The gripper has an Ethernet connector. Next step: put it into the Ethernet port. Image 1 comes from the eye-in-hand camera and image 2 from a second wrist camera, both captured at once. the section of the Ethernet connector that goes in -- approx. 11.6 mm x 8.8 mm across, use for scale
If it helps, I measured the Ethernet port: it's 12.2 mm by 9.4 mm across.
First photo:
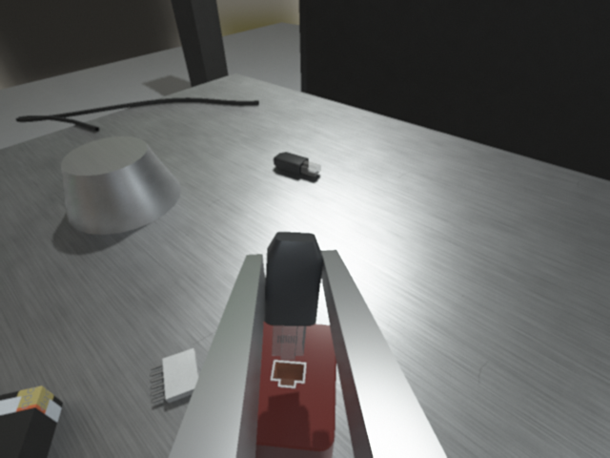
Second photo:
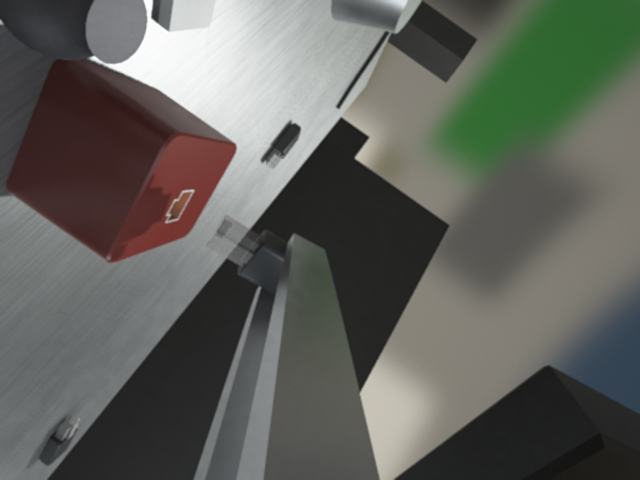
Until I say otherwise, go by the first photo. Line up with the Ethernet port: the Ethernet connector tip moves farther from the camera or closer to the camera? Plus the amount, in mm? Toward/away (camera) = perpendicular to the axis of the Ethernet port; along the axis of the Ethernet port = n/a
1.1 mm closer
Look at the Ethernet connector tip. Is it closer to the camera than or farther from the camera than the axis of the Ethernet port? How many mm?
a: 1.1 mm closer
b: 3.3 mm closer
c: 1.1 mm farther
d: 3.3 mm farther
c
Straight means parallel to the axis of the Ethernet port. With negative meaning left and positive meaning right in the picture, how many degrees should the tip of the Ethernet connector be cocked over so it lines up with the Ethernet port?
8°
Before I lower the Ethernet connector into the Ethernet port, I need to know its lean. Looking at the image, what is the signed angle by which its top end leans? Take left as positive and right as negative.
-8°
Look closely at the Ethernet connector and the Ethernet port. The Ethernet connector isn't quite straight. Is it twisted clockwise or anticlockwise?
anticlockwise
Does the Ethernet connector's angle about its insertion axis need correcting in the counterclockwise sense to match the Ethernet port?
No.
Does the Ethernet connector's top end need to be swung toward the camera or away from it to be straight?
The top end needs to be swung toward the camera.
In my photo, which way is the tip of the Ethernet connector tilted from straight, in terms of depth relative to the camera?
Toward the camera
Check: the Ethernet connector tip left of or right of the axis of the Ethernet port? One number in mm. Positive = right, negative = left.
+0.3
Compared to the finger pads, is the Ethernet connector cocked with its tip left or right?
Left
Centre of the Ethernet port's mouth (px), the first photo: (288, 371)
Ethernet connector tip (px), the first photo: (287, 350)
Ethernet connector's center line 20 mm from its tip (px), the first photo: (290, 304)
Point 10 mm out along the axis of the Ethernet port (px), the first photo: (287, 359)
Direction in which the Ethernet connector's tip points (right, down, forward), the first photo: [-0.07, 0.92, 0.38]
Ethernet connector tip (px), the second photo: (215, 229)
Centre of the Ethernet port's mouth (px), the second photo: (180, 206)
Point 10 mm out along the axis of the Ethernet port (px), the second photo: (203, 222)
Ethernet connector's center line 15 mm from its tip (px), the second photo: (251, 251)
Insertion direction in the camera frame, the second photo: [-0.82, -0.58, 0.00]
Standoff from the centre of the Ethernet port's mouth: 14.8 mm
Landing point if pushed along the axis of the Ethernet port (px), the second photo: (181, 205)
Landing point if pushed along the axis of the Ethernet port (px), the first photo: (289, 368)
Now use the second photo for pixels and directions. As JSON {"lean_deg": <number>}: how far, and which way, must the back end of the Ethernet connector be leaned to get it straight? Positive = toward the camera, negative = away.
{"lean_deg": 21}
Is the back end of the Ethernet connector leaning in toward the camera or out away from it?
away
